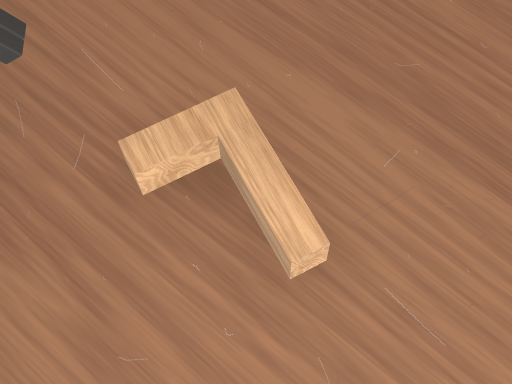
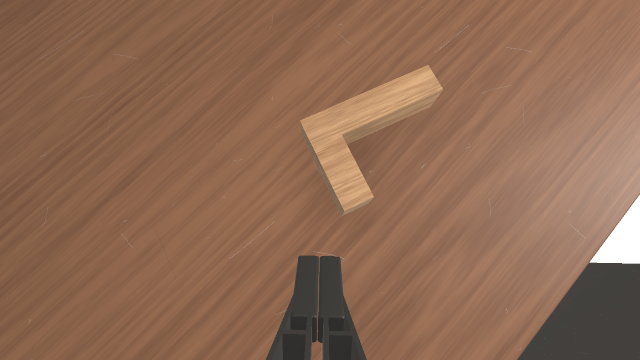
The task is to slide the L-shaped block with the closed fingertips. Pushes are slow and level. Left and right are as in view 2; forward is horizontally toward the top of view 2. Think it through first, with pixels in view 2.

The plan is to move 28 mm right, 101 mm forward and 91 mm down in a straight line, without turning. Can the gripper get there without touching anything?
Path of the gripper's tip: (319, 267) to (354, 133)
Height above the table: 99 mm to 8 mm
After 102 mm, a finger hits the L-shaped block at (336, 164).
Answer: No
